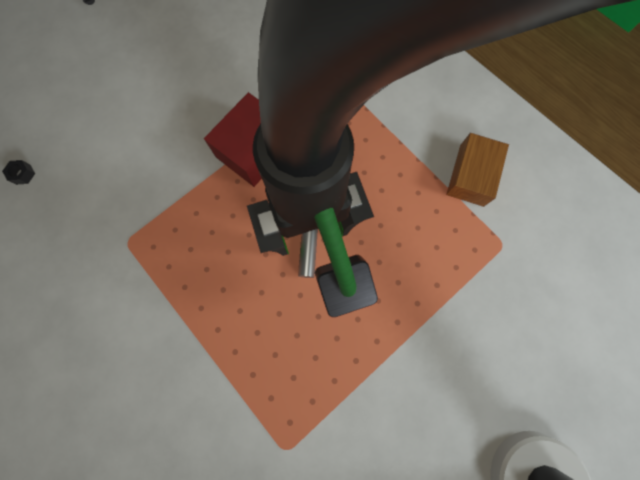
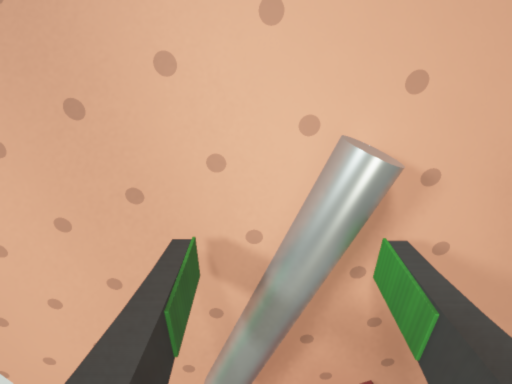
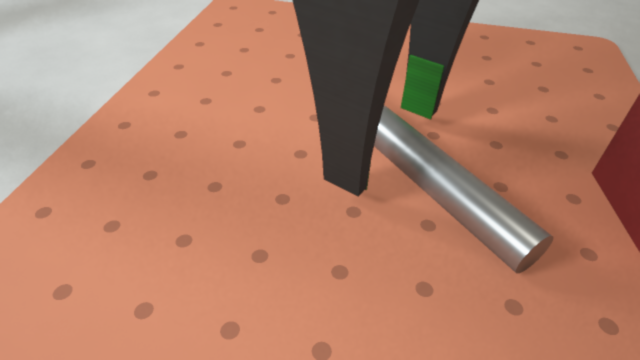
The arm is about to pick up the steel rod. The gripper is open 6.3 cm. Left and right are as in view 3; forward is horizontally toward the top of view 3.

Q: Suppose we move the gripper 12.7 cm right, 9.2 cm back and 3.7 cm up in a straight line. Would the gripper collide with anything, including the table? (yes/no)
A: yes
